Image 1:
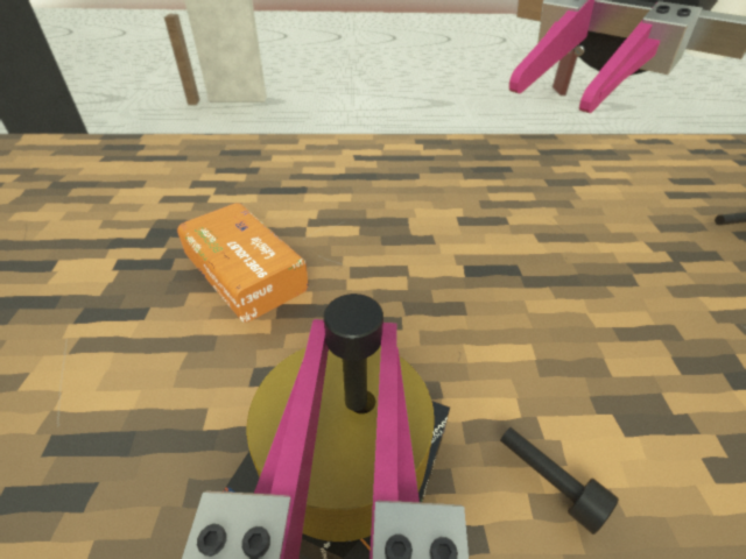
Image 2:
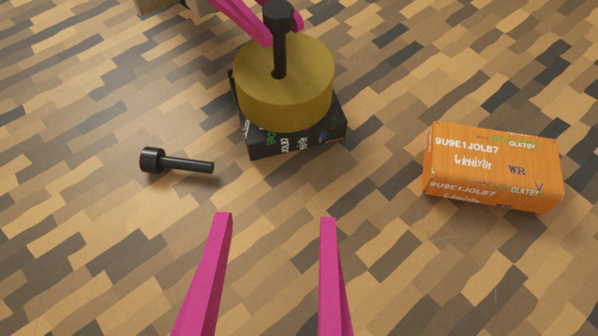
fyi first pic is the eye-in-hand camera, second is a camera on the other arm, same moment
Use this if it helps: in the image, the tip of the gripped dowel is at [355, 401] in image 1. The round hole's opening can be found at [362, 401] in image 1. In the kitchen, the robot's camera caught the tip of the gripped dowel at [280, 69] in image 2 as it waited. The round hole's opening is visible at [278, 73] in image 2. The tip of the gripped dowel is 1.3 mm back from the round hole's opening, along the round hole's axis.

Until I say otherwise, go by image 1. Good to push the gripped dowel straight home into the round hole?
No. Shift the gripped dowel 2.0 mm right. Then guide it straight in.
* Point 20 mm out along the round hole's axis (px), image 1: [361, 365]
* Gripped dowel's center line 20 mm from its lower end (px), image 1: [354, 364]
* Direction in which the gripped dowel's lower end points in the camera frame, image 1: [-0.02, 0.74, 0.67]
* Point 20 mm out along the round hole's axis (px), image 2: [277, 47]
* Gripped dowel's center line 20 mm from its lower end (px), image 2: [279, 43]
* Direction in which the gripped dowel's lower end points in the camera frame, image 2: [-0.01, 0.52, 0.85]
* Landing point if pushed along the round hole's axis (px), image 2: [280, 71]
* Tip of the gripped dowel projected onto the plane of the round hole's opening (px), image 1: [355, 403]
